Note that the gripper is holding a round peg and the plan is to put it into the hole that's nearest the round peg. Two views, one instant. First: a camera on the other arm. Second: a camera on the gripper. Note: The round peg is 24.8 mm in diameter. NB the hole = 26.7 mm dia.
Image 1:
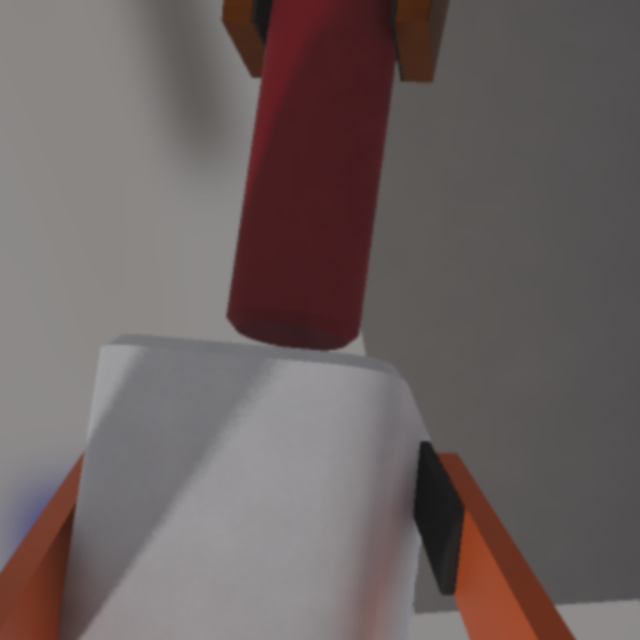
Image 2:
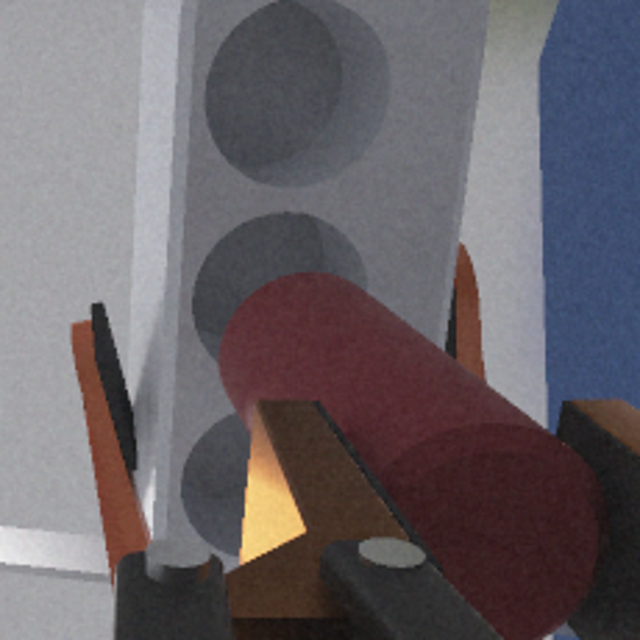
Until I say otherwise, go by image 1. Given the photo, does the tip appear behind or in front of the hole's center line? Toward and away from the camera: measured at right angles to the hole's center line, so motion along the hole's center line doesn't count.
In front
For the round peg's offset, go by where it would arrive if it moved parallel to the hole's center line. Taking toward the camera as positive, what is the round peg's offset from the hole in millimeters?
5.6 mm
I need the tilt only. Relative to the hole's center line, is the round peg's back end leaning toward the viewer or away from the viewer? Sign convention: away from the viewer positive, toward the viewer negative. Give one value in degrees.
0
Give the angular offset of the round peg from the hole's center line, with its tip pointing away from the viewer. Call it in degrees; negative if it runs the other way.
0
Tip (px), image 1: (291, 337)
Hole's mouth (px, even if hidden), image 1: (283, 396)
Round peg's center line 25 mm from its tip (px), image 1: (309, 206)
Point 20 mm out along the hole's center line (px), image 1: (297, 293)
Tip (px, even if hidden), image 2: (301, 352)
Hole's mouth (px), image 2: (279, 299)
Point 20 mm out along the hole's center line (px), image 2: (311, 333)
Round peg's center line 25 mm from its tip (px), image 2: (347, 404)
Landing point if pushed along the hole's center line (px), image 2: (285, 334)
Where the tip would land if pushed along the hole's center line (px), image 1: (283, 391)
